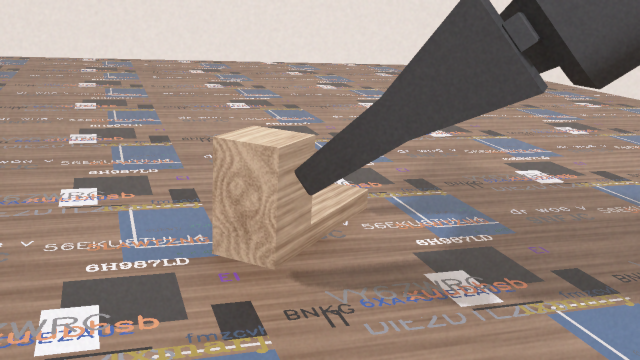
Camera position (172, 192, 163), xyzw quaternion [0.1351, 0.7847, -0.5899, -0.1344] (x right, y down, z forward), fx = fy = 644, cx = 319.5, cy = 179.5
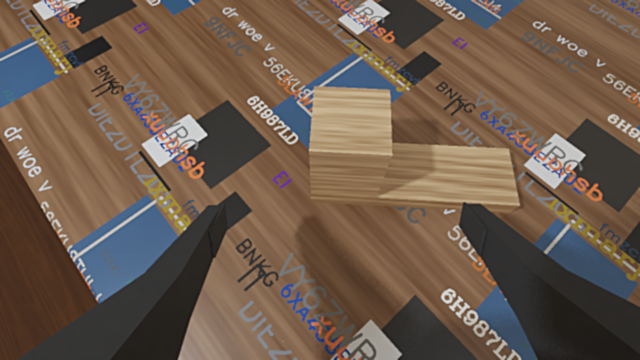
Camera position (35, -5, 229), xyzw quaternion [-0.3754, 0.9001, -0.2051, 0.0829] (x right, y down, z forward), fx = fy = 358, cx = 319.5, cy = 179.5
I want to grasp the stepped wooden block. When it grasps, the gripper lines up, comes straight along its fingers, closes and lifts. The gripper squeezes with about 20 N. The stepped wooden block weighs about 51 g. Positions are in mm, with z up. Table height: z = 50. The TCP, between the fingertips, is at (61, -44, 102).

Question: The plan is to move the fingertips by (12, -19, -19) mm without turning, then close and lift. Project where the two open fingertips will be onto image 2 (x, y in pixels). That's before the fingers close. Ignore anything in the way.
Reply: (252, 183) and (448, 182)

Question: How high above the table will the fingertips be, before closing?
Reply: 33 mm

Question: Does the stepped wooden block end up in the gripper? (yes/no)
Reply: no
